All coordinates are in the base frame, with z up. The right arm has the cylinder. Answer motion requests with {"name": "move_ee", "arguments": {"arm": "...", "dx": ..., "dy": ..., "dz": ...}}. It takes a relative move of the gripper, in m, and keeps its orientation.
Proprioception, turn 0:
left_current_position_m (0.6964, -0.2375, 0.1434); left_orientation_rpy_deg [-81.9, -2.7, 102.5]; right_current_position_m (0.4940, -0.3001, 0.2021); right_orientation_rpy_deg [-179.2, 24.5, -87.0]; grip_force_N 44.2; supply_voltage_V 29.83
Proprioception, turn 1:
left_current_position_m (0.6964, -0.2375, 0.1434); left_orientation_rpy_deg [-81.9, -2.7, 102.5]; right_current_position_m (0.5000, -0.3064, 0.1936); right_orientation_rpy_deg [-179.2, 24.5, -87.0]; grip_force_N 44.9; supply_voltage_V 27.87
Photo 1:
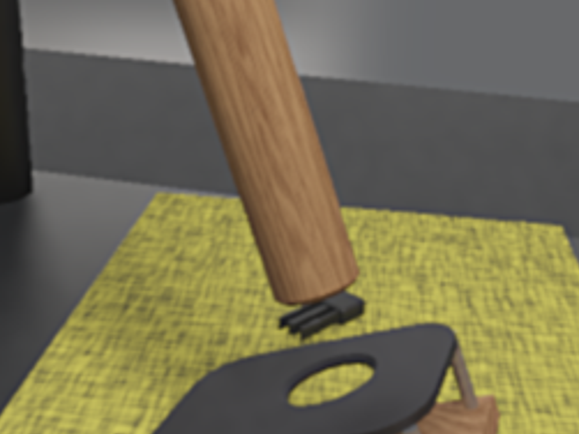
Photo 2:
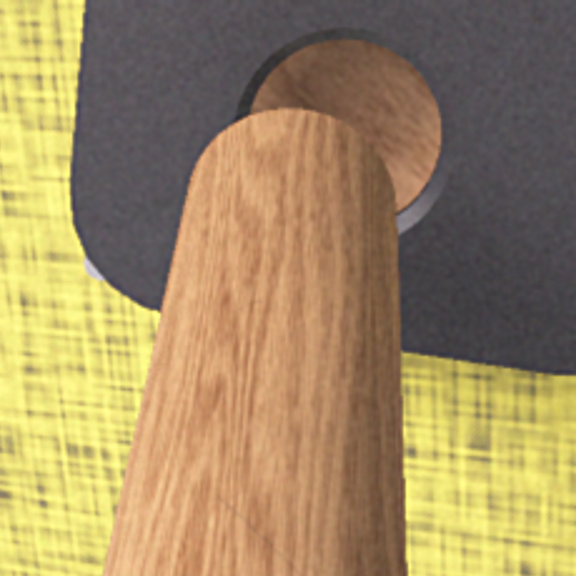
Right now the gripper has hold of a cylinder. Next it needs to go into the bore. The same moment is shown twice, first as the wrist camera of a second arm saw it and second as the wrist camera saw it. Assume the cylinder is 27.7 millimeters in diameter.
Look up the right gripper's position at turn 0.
(0.4940, -0.3001, 0.2021)
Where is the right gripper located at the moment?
(0.5000, -0.3064, 0.1936)
